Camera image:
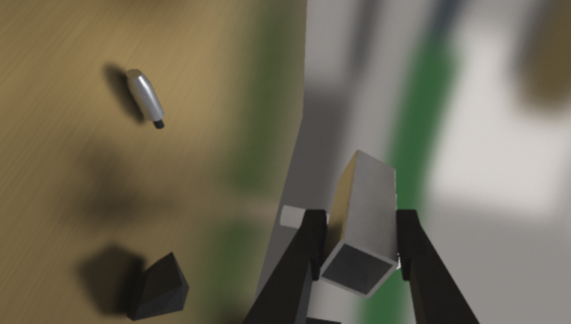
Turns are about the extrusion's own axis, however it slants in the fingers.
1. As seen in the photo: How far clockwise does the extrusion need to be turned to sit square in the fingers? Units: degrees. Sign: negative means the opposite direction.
-28.8

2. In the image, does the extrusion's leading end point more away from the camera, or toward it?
Away

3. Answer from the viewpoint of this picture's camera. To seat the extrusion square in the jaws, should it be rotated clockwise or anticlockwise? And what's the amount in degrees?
Anticlockwise, 28.8 deg

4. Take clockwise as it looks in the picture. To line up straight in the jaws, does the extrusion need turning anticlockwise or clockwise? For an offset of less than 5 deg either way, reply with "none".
Anticlockwise

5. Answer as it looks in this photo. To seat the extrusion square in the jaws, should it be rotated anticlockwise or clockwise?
Anticlockwise
